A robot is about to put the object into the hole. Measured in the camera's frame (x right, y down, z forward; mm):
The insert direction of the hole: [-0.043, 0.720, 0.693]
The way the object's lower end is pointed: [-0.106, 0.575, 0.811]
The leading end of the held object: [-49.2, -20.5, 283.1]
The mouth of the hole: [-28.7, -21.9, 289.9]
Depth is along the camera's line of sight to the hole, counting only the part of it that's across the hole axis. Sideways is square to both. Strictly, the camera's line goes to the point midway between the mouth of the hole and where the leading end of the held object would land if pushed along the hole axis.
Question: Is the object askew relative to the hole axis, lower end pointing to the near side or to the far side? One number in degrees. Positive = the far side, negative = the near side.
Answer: 11

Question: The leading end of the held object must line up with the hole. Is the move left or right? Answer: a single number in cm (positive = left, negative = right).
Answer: -2.13

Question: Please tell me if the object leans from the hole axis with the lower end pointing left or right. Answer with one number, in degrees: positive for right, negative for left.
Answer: -2

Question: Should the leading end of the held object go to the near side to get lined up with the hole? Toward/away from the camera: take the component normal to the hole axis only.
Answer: No
